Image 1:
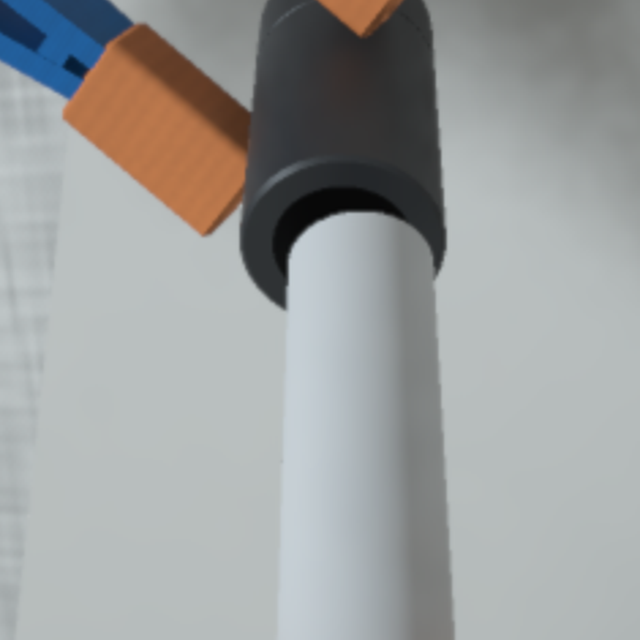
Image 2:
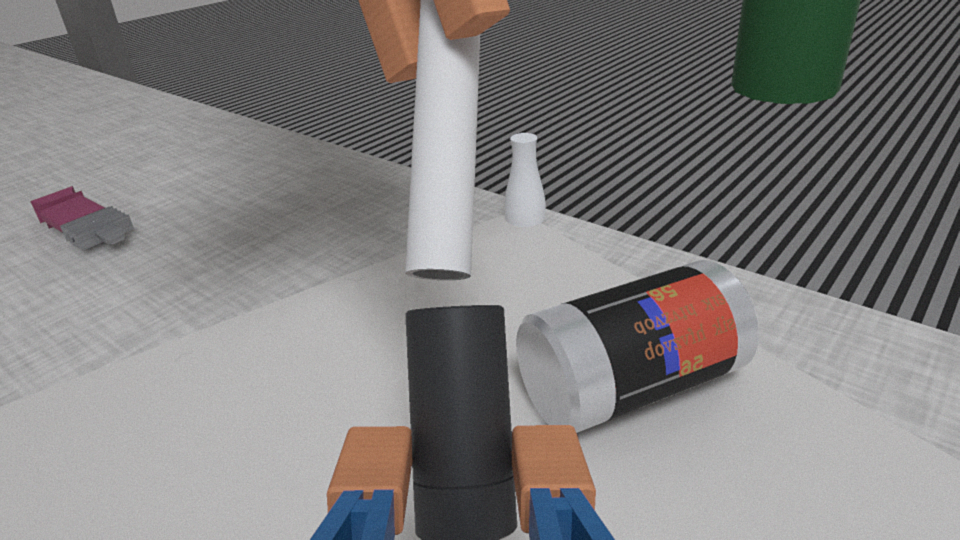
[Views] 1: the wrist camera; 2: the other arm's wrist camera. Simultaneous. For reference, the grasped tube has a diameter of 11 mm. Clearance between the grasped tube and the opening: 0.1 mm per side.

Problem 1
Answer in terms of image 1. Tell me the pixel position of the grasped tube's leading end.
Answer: [361, 267]
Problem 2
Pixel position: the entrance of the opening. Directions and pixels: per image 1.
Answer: [343, 245]
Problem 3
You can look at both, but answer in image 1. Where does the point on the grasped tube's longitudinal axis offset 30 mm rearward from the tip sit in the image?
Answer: [365, 582]
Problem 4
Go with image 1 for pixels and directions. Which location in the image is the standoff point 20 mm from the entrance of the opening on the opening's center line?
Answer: [340, 406]
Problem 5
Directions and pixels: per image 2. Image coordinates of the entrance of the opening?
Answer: [454, 308]
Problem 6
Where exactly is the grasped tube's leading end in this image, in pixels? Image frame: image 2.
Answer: [438, 274]
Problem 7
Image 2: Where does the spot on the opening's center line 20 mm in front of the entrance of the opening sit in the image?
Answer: [448, 190]
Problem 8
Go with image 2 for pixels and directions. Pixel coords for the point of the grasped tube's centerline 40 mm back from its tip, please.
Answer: [448, 54]
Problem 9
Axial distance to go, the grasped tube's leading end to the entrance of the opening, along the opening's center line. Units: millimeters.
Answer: 6 mm
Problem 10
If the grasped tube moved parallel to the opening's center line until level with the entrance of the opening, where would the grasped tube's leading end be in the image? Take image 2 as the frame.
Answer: [439, 309]
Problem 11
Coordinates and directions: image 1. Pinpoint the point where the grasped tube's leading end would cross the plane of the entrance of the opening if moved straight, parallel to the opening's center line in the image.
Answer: [361, 224]
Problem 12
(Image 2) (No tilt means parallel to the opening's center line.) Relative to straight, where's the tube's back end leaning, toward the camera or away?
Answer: It's leaning away from the camera.
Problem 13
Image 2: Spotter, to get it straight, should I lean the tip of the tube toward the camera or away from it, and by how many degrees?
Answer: Away from the camera, 4°
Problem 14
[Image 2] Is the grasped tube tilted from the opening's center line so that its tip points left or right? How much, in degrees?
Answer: left, 6°
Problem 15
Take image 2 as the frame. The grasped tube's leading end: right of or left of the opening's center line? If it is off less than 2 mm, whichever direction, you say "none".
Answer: left
